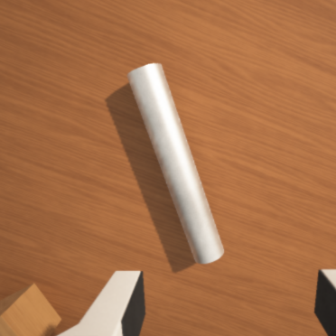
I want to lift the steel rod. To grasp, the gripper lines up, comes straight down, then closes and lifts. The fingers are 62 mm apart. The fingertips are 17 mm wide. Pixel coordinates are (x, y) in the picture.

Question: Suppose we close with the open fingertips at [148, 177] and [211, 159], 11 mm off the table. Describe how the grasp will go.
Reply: It's held firmly, and lifts cleanly.
